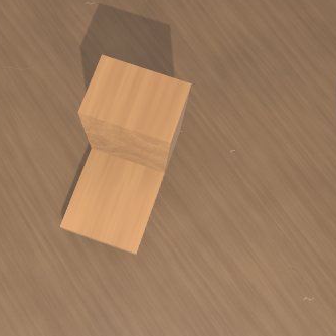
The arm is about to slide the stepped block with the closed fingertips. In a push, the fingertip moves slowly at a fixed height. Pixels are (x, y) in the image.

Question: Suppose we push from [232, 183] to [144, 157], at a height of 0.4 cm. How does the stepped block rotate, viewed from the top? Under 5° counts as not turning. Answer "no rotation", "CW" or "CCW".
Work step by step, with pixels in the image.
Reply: In the image, it goes mostly left.
The center of mass is at [131, 141]. Projected to the push's height, it's at [132, 153].
The push's line passes through the center of mass.
Pushing left, through the center of mass, slides it with almost no turn.
Answer: no rotation
